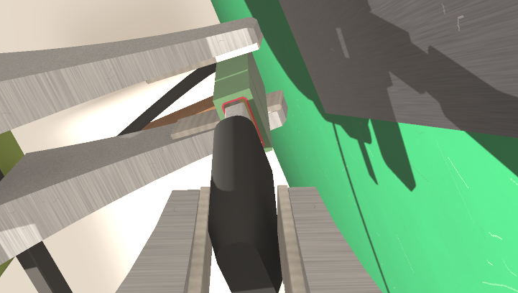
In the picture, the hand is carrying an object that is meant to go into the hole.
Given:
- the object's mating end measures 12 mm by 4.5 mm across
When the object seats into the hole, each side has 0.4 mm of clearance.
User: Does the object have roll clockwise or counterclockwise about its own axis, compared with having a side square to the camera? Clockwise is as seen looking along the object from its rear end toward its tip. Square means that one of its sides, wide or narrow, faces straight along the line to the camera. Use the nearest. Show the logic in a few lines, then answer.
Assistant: Across its tip, its midline runs from (234, 129) to (252, 123)
Square to the camera, that would run from (233, 127) to (253, 126)
So it's rolled about 19° counterclockwise
Final answer: Counterclockwise
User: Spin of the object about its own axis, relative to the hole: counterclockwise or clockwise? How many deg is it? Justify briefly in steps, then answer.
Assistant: Across its tip, its midline runs from (234, 129) to (252, 123)
Matched to the hole, that would run from (234, 129) to (252, 123)
So it's rolled about 0°
Final answer: 0 degrees
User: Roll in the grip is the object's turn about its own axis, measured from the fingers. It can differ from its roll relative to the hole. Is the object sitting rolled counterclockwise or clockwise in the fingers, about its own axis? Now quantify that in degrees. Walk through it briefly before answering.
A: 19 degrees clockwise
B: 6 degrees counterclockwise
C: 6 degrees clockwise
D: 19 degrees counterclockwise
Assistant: Across its tip, its midline runs from (234, 129) to (252, 123)
Square in the fingers, that would run from (233, 127) to (253, 126)
So it's rolled about 19° counterclockwise
Final answer: D
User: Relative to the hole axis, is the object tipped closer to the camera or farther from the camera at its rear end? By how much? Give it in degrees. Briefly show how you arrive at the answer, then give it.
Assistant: If it were straight, the object would be seen about 23° from end-on
It's seen about 27° from end-on
Its rear end leans 27 - 23 = 4° farther from the camera, so its tip points closer to the camera
Final answer: Farther, 4 degrees
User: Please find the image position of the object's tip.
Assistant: (243, 126)
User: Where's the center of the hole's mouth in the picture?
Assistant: (243, 126)
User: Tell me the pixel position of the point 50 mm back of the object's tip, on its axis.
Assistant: (246, 275)
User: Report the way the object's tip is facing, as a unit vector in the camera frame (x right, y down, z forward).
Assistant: [0.00, -0.48, 0.88]
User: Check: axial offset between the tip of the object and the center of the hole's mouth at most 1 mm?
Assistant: Yes
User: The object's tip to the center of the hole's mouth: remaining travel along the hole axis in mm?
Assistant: 0.6 mm
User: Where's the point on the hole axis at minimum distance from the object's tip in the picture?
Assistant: (243, 126)
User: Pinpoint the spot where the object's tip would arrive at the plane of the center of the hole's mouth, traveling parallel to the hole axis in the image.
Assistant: (243, 126)
